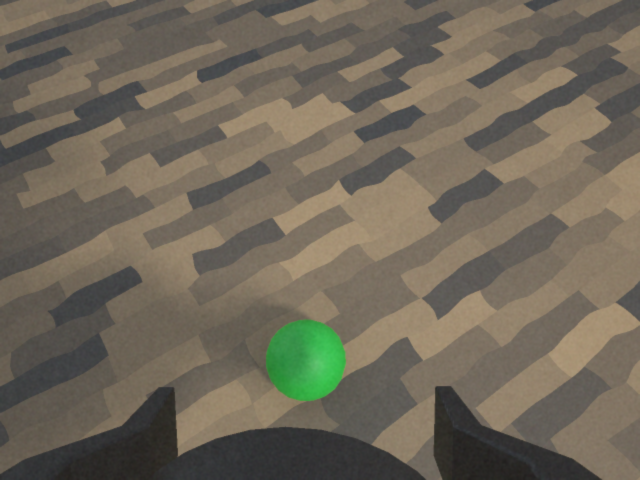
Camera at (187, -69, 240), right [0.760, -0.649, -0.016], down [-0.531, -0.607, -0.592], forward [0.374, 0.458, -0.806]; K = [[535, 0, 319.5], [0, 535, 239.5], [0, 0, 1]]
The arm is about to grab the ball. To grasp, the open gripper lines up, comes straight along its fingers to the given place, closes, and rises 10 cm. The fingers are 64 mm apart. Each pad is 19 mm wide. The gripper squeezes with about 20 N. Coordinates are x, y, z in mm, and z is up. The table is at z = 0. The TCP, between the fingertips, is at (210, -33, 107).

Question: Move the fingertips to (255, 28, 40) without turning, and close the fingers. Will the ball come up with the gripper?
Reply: No.

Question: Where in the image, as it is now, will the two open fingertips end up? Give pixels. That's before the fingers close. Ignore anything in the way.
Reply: (226, 295) and (375, 294)

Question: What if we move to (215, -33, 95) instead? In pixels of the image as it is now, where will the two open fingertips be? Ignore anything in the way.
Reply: (203, 422) and (441, 422)

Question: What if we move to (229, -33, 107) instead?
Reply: (239, 373) and (484, 372)

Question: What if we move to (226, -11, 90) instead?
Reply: (196, 349) and (406, 349)

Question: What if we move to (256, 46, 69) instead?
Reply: (194, 229) and (352, 227)

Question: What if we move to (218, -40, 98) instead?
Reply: (227, 434) and (472, 434)

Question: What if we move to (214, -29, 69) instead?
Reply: (207, 443) and (413, 443)

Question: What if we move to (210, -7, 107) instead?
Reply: (127, 351) and (364, 350)

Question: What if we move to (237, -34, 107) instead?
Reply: (265, 361) and (507, 360)
